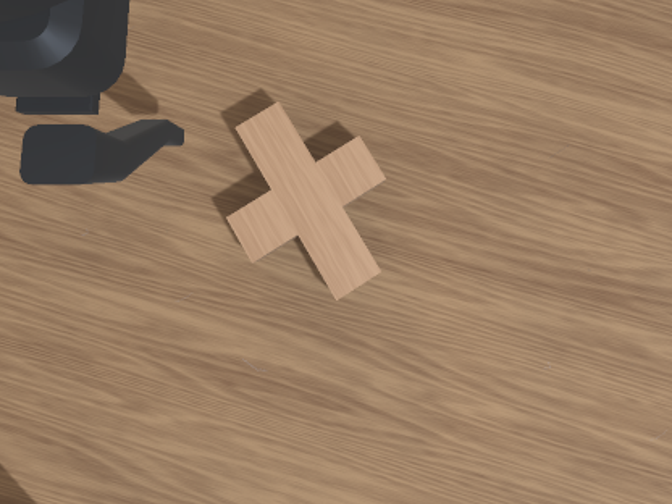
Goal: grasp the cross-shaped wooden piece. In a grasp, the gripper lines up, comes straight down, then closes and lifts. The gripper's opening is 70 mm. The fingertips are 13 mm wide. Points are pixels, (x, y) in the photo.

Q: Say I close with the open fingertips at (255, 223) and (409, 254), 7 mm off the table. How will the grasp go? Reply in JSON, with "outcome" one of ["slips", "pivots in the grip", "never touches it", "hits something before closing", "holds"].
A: {"outcome": "hits something before closing"}
